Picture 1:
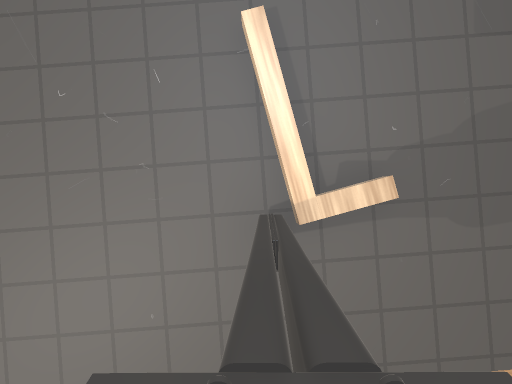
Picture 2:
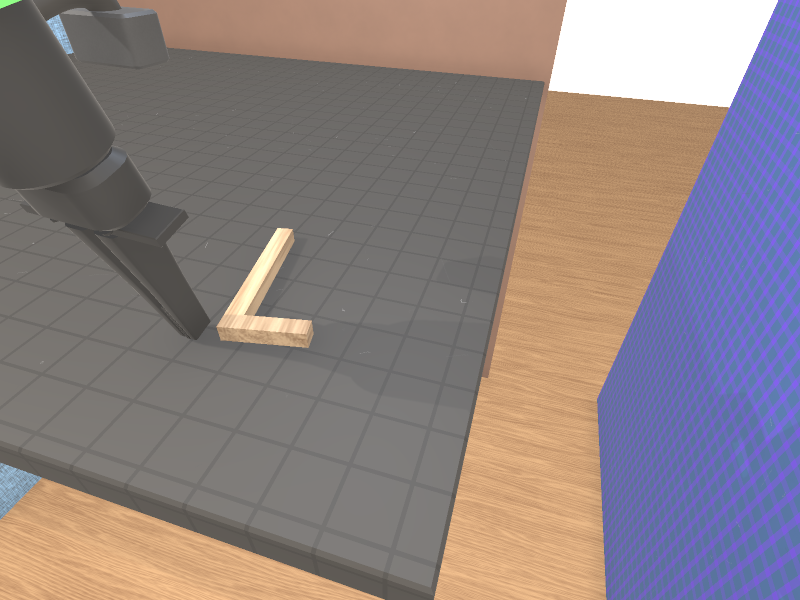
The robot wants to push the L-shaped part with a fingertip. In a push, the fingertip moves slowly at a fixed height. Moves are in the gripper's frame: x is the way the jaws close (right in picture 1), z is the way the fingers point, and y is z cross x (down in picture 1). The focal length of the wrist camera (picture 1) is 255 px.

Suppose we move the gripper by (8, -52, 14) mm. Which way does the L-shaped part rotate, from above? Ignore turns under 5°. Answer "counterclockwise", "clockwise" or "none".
none

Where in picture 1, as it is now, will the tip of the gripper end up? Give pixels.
(283, 141)

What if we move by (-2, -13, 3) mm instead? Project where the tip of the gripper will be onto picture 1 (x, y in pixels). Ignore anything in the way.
(267, 205)
